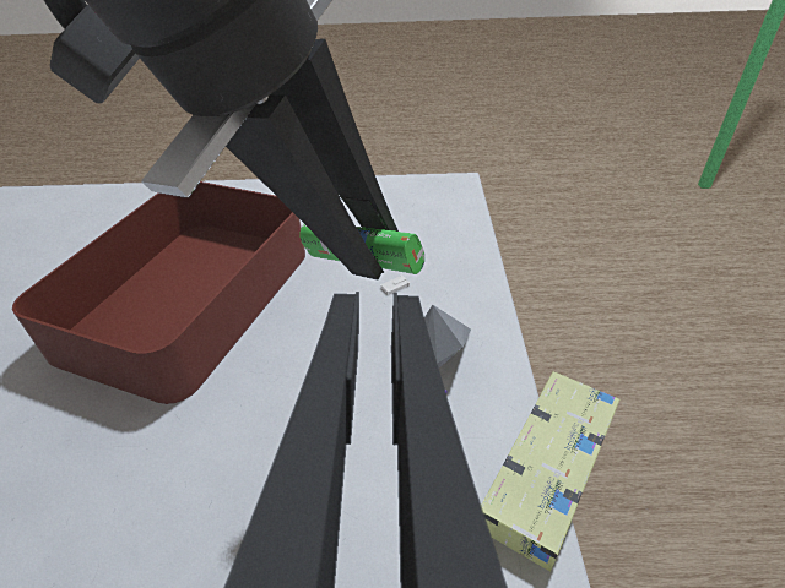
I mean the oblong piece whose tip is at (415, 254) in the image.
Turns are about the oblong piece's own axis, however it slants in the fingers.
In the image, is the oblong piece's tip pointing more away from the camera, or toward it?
toward

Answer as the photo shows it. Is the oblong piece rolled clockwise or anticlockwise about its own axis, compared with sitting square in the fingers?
clockwise
